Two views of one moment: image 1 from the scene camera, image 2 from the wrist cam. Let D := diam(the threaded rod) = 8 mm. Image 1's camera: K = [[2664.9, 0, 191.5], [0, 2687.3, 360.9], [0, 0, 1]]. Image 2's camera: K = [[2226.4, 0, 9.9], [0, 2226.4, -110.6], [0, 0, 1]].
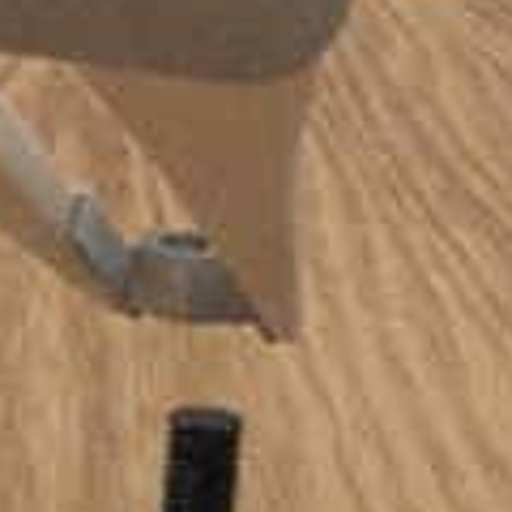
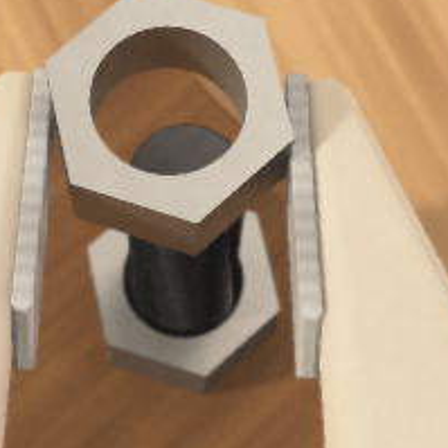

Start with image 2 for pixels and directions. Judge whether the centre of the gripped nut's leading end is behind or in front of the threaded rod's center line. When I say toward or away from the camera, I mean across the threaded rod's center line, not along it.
In front

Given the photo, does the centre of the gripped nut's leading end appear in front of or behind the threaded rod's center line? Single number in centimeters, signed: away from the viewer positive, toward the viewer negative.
-0.10

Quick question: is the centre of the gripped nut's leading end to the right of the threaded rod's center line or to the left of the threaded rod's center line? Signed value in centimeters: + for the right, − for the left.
-0.13

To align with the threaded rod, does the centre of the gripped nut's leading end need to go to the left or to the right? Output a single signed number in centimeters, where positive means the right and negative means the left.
0.13
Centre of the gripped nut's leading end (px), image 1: (198, 309)
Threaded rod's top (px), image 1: (205, 415)
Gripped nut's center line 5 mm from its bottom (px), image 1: (202, 260)
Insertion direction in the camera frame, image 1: [-0.07, 0.97, 0.25]
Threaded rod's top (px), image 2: (187, 179)
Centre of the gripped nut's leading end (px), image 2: (167, 138)
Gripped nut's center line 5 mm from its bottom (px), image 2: (168, 110)
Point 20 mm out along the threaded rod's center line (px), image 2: (191, 69)
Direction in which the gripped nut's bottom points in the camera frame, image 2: [0.06, 0.42, 0.90]
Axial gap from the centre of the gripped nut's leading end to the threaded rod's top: 1.10 cm
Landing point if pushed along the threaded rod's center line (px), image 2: (166, 194)
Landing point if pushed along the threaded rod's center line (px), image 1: (190, 415)
